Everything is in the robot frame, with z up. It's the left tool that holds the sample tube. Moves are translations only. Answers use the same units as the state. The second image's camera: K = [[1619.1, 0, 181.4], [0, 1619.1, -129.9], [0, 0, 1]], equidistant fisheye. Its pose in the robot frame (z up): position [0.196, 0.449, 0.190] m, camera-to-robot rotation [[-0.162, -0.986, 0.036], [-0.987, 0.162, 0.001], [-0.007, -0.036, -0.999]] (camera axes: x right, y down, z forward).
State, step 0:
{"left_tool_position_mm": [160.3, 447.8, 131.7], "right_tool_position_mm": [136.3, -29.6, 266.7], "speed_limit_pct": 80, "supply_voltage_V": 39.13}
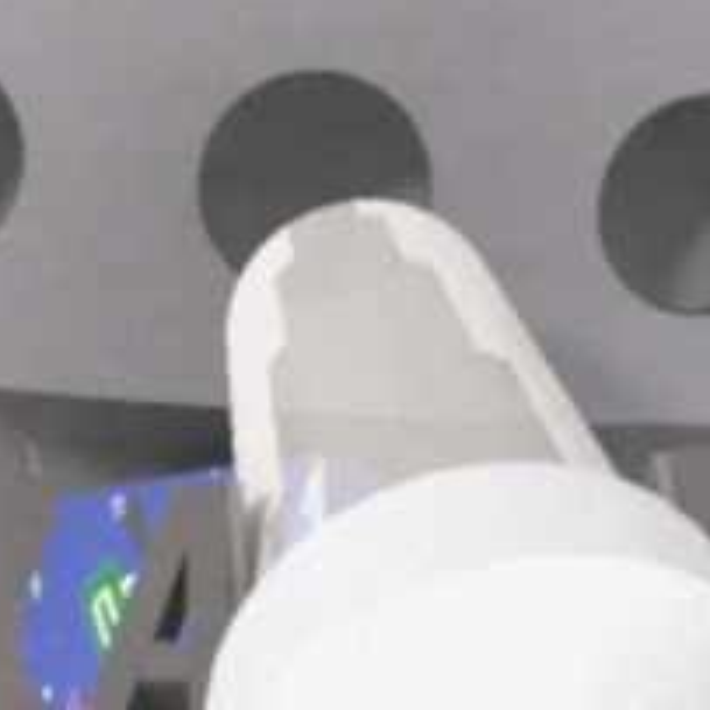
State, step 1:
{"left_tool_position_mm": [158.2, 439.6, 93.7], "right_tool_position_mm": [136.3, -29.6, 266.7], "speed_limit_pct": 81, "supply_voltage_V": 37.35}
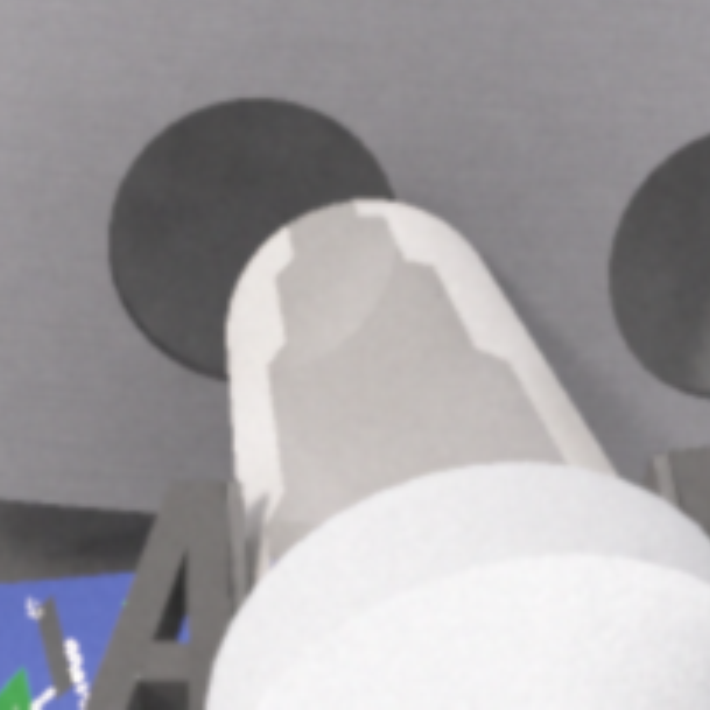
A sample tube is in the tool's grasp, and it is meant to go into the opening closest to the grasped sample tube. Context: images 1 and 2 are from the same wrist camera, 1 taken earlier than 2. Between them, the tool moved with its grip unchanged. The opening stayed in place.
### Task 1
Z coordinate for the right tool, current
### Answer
266.7
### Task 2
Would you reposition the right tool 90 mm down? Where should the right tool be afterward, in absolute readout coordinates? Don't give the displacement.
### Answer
[136.3, -29.6, 176.7]
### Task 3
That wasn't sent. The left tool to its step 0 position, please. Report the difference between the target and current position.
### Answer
[2.1, 8.2, 38.0]
